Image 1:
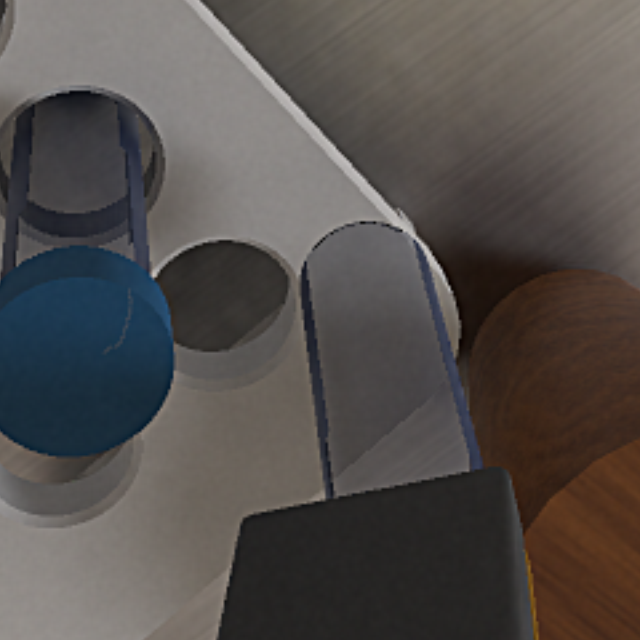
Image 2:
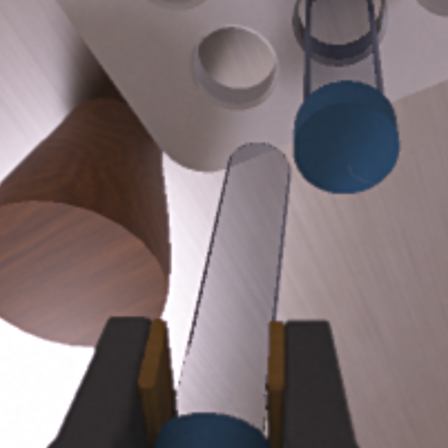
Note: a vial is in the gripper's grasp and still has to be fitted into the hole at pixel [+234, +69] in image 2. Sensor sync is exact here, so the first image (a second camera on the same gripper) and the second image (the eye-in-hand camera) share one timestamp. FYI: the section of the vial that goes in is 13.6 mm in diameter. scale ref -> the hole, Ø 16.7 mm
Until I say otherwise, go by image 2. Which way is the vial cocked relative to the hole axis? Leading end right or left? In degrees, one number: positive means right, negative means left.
+2.3

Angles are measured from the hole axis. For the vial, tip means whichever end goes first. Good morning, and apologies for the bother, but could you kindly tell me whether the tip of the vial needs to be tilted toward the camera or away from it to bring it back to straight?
Toward

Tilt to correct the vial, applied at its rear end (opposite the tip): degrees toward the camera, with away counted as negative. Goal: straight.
-3.3°

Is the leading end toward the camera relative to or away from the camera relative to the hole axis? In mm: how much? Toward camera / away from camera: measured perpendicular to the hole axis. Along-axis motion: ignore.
14.8 mm away

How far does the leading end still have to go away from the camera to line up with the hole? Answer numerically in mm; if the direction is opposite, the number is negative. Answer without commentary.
-14.8

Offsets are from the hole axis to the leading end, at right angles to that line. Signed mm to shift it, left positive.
7.6 mm

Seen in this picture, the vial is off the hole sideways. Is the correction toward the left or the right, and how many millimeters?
Toward the left, 7.6 mm
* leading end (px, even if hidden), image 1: (364, 276)
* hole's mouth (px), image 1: (220, 314)
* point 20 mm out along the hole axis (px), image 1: (235, 406)
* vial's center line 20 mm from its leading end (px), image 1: (384, 380)
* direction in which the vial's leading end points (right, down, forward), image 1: [-0.14, -0.27, 0.95]
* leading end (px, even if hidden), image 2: (259, 168)
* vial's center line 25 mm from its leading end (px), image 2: (247, 241)
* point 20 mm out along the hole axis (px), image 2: (226, 123)
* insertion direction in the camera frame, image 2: [0.03, -0.76, 0.65]
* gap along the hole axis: 11.8 mm
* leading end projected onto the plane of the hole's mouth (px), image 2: (262, 137)
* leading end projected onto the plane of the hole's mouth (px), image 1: (348, 230)

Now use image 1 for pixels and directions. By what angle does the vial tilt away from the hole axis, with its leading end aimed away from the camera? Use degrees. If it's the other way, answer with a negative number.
-1.9

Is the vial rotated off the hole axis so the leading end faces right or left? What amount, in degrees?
3.6 degrees right

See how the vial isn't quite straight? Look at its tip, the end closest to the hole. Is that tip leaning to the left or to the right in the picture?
Right
